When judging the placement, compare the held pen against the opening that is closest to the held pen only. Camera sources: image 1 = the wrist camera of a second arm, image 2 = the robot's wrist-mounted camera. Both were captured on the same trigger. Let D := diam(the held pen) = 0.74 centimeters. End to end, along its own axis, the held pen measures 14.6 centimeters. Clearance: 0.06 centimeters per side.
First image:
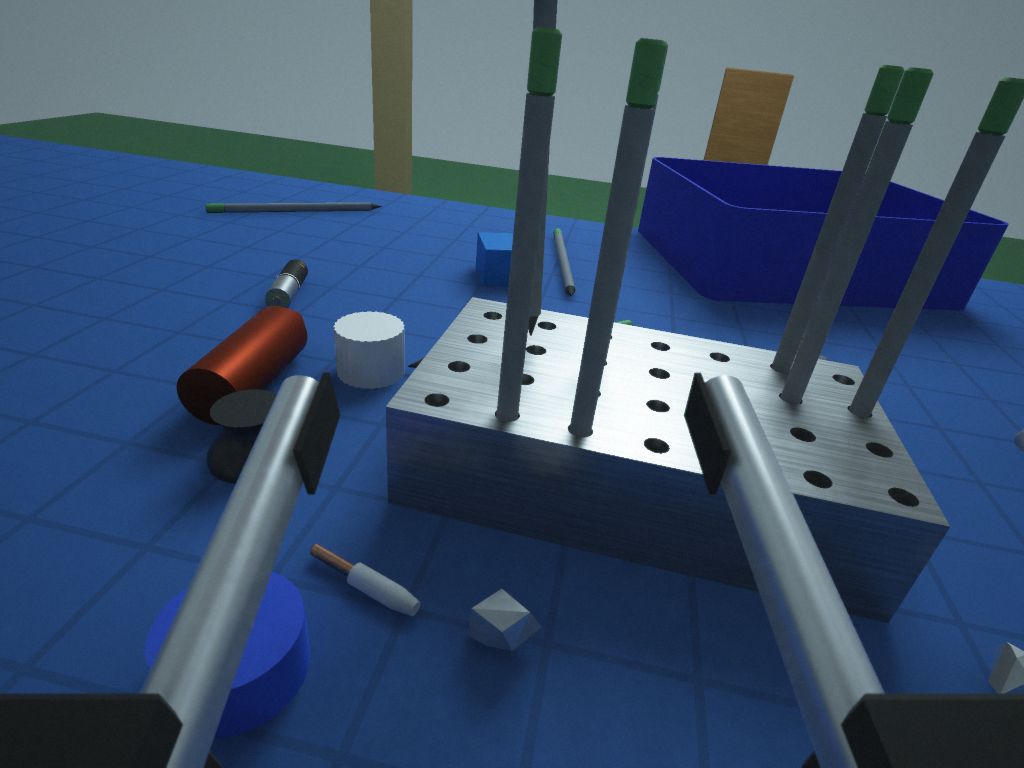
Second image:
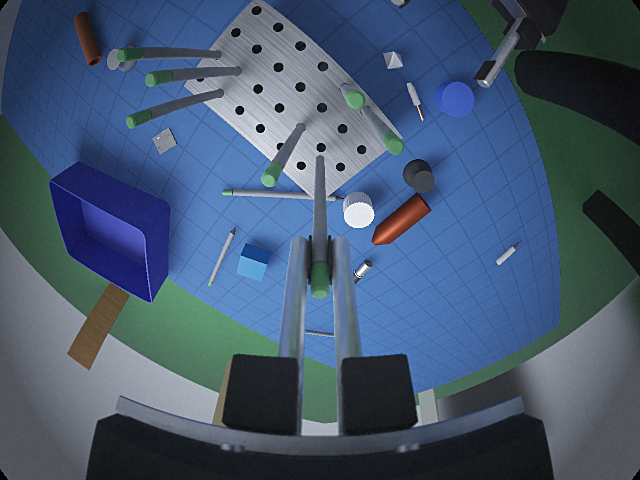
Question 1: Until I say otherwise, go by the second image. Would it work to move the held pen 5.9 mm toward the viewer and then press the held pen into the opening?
Not yet. Tilt the held pen's back end 3 degrees to the left, pivoting on its leading end. Then make that move, and slide it straight in.
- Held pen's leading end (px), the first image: (530,335)
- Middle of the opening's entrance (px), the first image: (536,350)
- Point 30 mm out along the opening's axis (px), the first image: (544,281)
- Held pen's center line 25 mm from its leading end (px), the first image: (533,278)
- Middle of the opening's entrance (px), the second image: (321,147)
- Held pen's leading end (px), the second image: (320,155)
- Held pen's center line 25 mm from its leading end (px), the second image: (320,166)
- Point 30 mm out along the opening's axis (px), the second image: (319,158)
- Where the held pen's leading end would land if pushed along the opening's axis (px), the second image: (320,153)
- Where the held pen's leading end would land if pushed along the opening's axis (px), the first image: (529,343)
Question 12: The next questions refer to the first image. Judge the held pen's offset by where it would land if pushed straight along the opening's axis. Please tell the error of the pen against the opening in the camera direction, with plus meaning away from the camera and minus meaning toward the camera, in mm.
+5.2 mm
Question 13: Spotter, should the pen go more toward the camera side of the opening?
Yes
